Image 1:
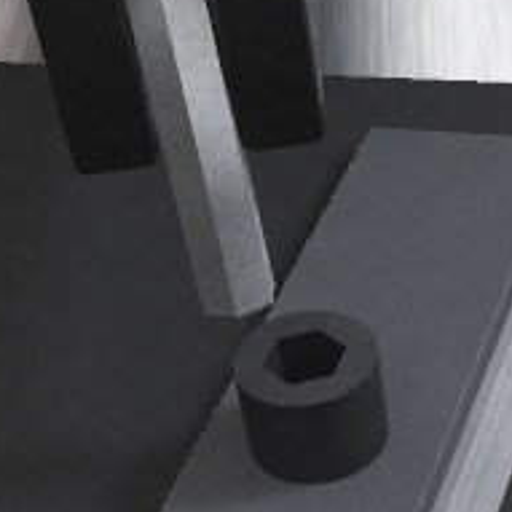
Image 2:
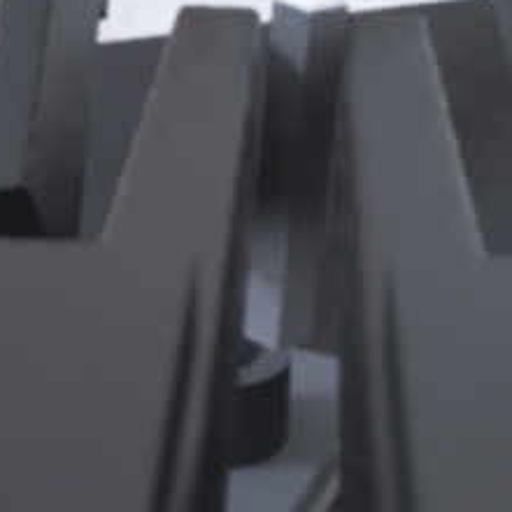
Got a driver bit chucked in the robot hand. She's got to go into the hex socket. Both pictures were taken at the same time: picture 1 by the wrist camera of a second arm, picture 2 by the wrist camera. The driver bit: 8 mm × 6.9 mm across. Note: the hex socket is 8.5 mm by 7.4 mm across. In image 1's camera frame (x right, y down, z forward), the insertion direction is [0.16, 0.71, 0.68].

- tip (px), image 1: [240, 303]
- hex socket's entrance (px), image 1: [304, 356]
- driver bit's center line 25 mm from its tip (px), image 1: [182, 57]
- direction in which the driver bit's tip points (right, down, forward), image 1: [0.21, 0.83, 0.51]
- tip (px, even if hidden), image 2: [277, 329]
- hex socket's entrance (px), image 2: [225, 350]
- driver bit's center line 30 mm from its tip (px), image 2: [301, 91]
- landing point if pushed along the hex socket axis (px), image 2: [276, 368]
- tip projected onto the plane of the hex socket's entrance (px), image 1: [248, 341]
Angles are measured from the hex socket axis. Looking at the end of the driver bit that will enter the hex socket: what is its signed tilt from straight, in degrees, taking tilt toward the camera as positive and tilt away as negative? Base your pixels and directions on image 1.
12.3°
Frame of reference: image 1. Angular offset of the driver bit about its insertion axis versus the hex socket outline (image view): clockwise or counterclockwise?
counterclockwise
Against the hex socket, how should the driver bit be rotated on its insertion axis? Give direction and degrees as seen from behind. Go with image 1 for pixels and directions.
Clockwise 20.6°
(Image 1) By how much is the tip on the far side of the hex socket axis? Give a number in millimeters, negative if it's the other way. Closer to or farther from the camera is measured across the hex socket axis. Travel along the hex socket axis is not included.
4.0
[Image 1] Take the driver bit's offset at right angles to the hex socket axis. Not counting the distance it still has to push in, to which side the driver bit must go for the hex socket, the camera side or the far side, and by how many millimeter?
To the camera side, 4.0 mm.
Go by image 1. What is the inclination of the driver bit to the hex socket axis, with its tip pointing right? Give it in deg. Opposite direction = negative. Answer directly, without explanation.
1.9
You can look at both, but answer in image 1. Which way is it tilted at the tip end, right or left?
right
